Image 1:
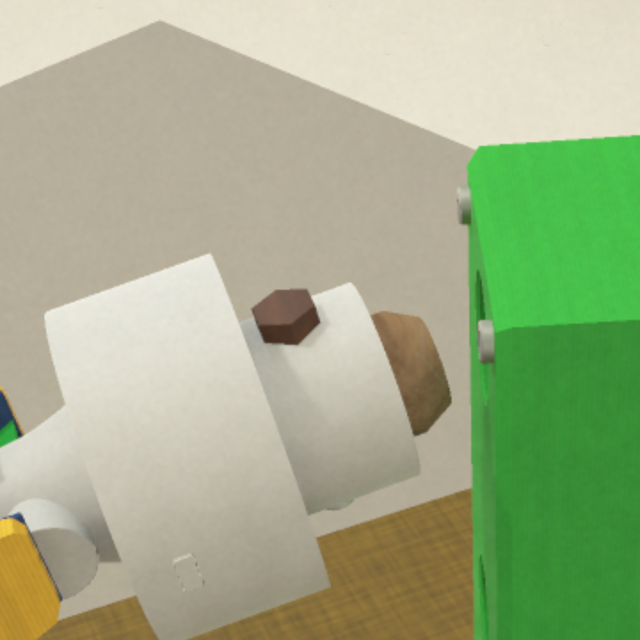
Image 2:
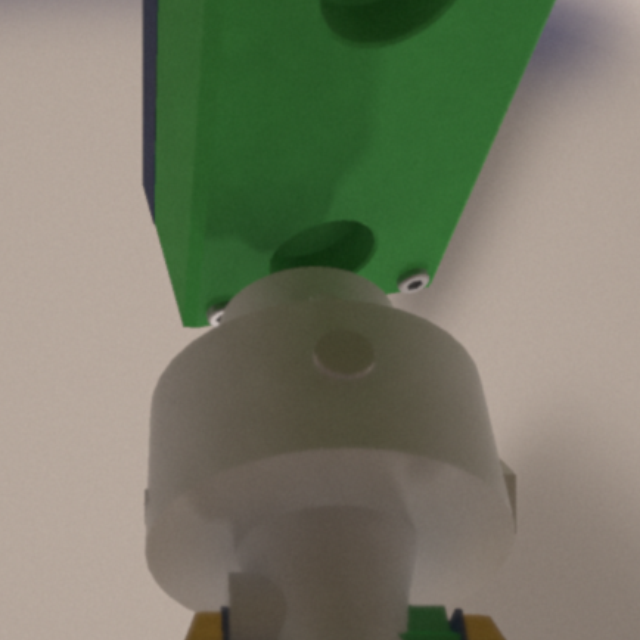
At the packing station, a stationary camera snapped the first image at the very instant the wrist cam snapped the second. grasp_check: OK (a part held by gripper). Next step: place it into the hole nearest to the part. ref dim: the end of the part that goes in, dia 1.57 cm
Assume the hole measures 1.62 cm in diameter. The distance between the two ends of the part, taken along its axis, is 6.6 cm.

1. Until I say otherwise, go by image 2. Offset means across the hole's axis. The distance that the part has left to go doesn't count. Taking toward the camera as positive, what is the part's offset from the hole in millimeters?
1 mm
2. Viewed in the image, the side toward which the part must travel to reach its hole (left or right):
Right
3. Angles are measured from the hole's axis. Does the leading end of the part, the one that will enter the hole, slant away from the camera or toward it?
away
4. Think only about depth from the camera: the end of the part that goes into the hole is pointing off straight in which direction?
Away from the camera
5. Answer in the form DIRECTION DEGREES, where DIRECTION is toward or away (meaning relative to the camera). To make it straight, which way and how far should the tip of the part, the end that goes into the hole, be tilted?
toward 14
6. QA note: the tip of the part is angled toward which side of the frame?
Right
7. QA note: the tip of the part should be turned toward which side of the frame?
Left
